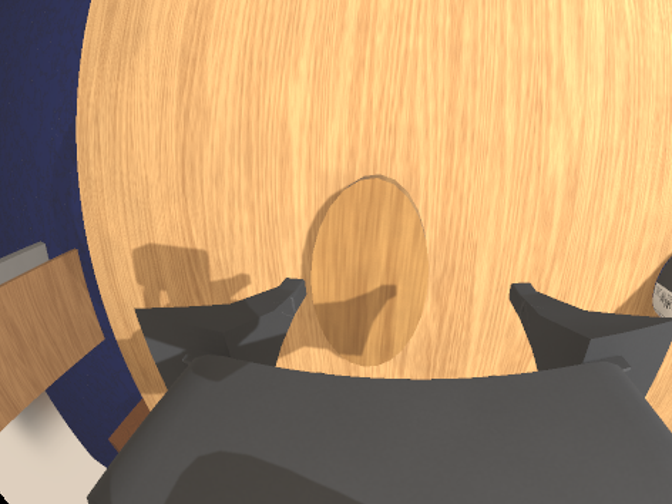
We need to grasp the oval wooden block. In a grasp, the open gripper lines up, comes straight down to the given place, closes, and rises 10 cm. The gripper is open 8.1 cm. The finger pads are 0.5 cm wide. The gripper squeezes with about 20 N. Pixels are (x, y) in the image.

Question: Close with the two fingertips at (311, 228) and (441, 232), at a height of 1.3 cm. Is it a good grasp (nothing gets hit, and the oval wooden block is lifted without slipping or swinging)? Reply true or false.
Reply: true
